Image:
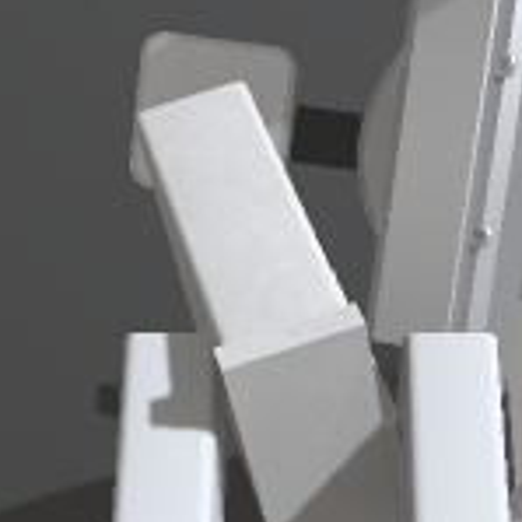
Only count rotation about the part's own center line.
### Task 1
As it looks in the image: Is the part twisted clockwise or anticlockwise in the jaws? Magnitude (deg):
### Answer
anticlockwise, 9 degrees
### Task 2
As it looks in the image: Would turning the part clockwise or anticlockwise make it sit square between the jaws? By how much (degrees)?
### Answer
clockwise, 9 degrees
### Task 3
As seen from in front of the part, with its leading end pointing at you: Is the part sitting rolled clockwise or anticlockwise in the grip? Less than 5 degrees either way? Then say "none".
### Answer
clockwise
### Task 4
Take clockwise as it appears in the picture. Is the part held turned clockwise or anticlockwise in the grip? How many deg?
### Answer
anticlockwise, 9 degrees
